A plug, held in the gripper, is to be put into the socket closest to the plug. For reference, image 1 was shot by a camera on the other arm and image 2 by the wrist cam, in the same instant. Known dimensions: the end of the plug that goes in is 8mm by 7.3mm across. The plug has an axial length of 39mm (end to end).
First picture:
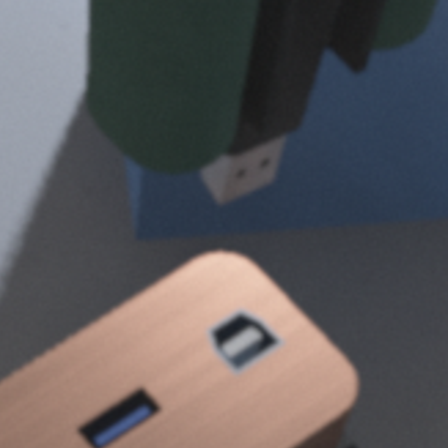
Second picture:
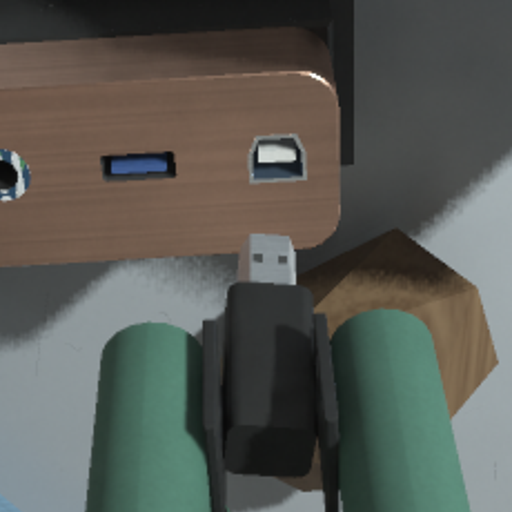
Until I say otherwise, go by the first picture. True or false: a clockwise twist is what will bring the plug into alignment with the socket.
False
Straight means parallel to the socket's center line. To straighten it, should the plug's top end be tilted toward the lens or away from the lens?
Away from the lens, 5 degrees.
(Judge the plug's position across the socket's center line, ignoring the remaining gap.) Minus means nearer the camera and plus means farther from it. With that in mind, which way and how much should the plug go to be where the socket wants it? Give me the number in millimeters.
-1.4 mm
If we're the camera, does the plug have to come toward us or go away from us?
toward us
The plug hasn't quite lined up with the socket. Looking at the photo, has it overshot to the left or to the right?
It has overshot to the left.
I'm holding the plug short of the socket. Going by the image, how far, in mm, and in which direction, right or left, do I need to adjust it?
5.9 mm, right
